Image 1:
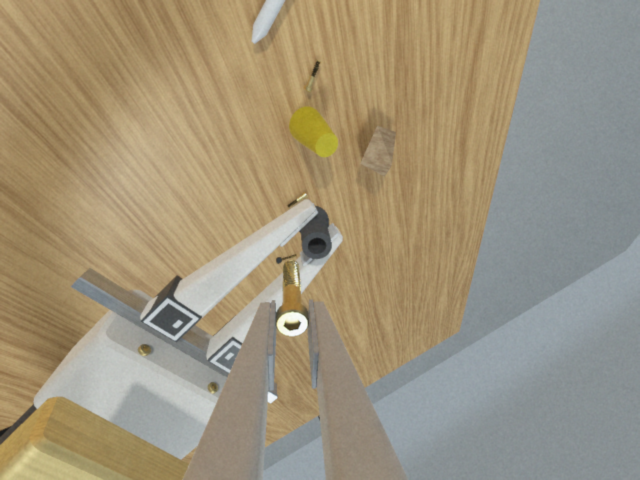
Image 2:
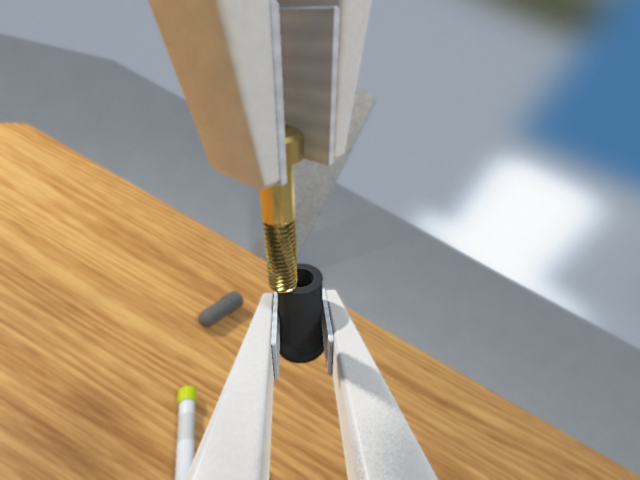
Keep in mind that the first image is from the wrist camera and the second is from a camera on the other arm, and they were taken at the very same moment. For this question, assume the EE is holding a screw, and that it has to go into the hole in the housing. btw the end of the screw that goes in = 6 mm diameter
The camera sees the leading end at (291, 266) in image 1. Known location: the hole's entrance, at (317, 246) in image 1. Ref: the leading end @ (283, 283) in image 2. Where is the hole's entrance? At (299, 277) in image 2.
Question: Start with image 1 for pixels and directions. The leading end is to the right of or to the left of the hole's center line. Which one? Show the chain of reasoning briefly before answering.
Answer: Leading end at (291, 266), hole at (317, 246)
Gap along the axis ≈ 7.1 mm
Pushed straight in, it lands at (291, 256)
Its miss has a component of 26.9 px to the left
Scale that way ≈ 2.65 px/mm
Offset = 26.9 / 2.65 = 10.2 mm
Answer: Left
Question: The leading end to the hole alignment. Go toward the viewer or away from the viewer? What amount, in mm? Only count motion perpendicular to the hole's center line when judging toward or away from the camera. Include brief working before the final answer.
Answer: Image 1: leading end at (291, 266), hole at (317, 246)
Image 2: leading end at (283, 283), hole at (299, 277)
Let g be the gap along the axis, d the offset away from image 1's camera, and s the offset to the right in image 1
s ≈ -10.1 mm
In image 1 it looks 5.6 mm out along the axis: 0.47 g + 0.88 d + 0.08 s = 5.6
In image 2 it looks -1.2 mm out along the axis: 0.76 g - 0.4 d + 0.51 s = -1.2
Solving: g = 7.0 mm, d = 3.5 mm
Answer: Toward, 3.5 mm
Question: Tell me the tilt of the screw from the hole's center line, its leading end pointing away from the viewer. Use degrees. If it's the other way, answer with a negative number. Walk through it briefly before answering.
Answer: Leading end at (291, 266)
30 mm back along its center line: (292, 322)
If it were straight, that would be at (292, 322)
The difference has a component of 0.0 px toward the viewer
At about 2.8 px/mm, that's 0.0 / 2.8 = 0.0 mm
Its tail end leans asin(0.0 / 30) = 0° that way
Answer: 0
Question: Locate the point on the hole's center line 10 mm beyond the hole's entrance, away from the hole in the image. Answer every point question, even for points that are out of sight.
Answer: (319, 259)
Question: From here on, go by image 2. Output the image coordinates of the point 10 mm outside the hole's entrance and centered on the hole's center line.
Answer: (298, 244)
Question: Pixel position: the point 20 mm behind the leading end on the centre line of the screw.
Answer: (277, 195)
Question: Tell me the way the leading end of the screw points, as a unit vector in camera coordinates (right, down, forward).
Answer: [-0.02, 0.82, 0.57]
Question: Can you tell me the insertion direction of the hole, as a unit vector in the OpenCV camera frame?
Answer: [-0.02, 0.82, 0.57]
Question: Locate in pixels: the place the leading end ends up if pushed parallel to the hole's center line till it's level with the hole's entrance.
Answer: (284, 308)
